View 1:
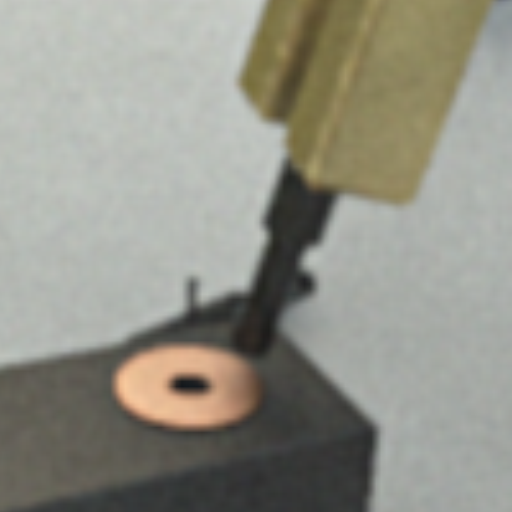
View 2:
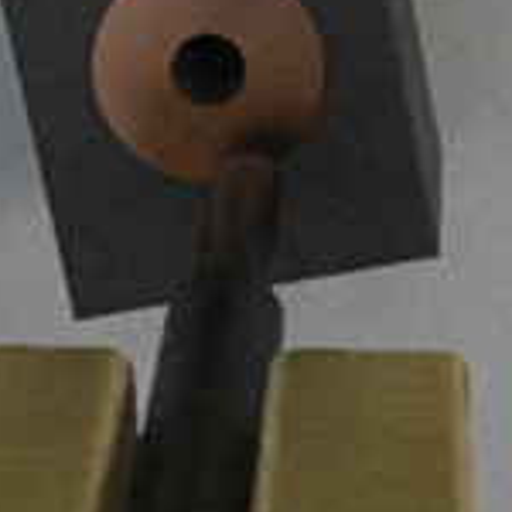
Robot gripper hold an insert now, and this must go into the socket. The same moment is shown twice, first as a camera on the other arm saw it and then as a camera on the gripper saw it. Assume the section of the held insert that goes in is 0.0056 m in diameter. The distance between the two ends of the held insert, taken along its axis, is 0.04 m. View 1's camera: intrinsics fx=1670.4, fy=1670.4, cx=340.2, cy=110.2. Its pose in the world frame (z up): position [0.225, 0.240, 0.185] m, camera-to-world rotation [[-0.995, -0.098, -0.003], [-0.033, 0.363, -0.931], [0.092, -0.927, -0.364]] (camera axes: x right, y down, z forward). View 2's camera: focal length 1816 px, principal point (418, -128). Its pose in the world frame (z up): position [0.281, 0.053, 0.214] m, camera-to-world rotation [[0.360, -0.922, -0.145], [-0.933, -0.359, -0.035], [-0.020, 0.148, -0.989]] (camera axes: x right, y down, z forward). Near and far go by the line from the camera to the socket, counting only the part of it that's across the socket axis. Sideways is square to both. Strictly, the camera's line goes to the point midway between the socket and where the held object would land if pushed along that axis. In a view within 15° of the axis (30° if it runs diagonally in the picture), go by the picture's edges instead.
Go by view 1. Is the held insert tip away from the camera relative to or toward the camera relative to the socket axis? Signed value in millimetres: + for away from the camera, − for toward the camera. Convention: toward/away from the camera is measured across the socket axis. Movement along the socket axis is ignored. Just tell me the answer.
5.7
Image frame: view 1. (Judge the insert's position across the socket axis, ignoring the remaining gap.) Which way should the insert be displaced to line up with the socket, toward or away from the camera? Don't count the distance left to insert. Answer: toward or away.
toward
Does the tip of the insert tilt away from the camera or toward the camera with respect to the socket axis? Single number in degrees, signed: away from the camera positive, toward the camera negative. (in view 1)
-5.5
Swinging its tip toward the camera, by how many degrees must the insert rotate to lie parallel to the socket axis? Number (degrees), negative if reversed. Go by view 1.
-5.5
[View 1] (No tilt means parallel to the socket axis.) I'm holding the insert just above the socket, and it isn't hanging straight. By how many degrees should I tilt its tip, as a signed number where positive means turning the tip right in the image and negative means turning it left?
14.6°
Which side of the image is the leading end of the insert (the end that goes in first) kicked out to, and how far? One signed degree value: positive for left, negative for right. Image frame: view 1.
14.6°
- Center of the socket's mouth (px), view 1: (190, 385)
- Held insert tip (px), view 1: (248, 348)
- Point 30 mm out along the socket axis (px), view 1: (205, 166)
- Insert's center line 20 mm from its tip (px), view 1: (299, 209)
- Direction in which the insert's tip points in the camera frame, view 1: [-0.34, 0.91, 0.25]
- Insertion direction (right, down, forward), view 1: [-0.09, 0.93, 0.36]
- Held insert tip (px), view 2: (248, 182)
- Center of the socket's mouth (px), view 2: (208, 69)
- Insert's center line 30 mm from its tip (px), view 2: (204, 451)
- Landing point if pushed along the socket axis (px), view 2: (251, 172)
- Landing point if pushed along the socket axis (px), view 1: (246, 365)
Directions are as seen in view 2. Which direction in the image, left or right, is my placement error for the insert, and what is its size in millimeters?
Right, 6.3 mm
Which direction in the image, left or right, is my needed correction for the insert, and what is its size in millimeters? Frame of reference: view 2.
Left, 6.3 mm
